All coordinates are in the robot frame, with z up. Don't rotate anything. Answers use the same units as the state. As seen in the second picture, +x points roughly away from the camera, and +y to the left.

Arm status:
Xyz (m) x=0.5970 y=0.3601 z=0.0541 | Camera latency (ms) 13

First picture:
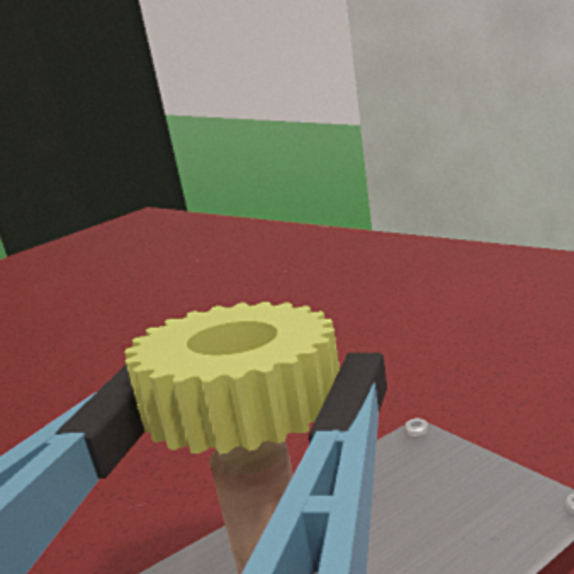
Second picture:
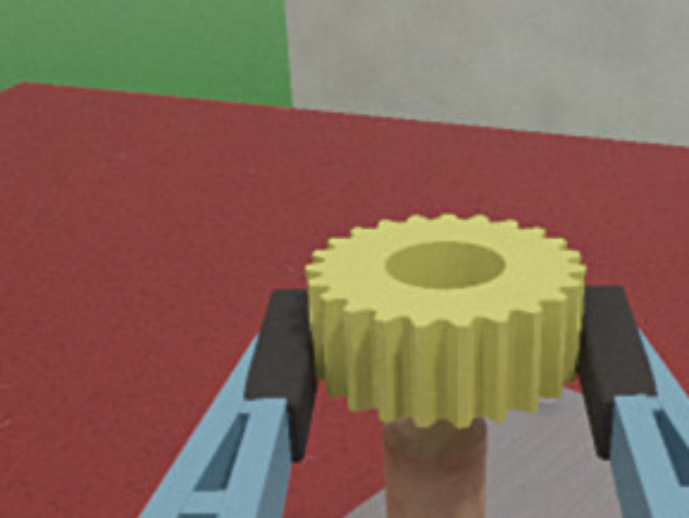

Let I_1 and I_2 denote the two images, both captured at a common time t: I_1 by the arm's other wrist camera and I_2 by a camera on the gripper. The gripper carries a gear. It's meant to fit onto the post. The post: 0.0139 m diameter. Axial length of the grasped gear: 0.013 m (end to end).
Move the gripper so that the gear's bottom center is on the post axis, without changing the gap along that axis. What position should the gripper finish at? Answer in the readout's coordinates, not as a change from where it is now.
x=0.5968 y=0.3616 z=0.0541
